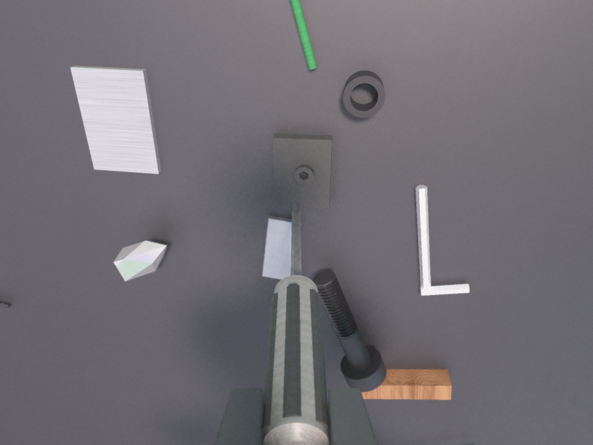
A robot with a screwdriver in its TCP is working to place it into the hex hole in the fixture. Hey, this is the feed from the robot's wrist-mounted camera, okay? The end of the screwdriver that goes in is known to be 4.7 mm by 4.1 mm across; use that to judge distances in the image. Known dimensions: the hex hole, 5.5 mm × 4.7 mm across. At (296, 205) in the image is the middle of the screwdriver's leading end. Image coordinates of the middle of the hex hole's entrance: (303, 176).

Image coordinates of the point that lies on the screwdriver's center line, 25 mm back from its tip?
(296, 226)
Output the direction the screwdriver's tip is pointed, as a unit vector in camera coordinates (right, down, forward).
[0.00, -0.46, 0.89]
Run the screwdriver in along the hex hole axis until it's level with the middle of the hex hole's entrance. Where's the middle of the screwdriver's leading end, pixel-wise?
(296, 203)
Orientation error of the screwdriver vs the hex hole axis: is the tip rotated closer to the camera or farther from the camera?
farther
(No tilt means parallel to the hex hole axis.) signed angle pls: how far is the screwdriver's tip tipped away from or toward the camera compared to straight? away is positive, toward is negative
+4°
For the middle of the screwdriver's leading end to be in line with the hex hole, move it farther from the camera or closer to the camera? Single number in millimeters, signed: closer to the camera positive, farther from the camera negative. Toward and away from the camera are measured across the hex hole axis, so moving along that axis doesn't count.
18
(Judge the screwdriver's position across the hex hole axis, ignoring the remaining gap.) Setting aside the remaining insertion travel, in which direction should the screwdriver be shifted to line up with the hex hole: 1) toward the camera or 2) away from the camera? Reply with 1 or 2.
1
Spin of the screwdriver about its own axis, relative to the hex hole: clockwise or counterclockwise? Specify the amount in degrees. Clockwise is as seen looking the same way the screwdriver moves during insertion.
Can't tell exactly from this view: probably between 10 degrees clockwise and 21 degrees counterclockwise. I'd look again from closer, or from another side.
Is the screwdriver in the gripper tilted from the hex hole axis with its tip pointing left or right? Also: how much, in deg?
6 degrees left
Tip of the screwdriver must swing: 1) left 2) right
2
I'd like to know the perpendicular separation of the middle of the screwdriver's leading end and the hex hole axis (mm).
18
